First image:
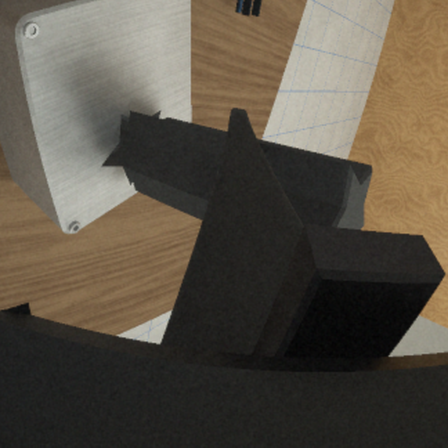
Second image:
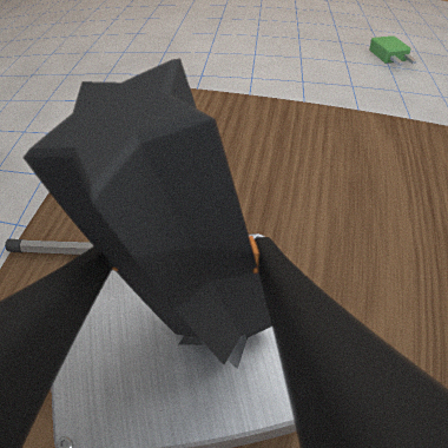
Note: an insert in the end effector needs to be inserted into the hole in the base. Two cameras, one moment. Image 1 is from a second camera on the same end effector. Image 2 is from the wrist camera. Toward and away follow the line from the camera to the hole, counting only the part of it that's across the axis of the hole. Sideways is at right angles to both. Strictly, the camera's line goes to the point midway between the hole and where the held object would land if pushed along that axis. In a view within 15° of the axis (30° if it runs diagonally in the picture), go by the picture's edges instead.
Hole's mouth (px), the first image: [136, 146]
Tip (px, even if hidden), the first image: [141, 148]
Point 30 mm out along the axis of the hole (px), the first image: [181, 172]
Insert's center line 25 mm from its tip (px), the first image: [178, 160]
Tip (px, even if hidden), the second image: [223, 317]
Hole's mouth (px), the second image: [225, 320]
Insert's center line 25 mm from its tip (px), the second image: [209, 291]
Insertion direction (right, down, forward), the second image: [0.04, 0.72, 0.70]
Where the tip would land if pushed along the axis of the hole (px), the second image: [223, 320]
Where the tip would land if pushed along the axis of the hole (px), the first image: [136, 145]
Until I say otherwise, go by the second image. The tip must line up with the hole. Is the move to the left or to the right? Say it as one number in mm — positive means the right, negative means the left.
1
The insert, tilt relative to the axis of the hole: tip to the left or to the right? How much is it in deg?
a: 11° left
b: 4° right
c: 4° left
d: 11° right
d
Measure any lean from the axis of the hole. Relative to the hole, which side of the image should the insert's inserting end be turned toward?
Left
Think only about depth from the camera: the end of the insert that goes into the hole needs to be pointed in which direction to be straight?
Toward the camera
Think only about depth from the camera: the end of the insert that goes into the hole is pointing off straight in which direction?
Away from the camera
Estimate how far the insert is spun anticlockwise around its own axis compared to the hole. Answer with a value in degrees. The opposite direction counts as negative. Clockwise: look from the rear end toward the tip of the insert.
-11
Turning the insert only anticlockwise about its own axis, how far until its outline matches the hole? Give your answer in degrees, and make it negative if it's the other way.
11
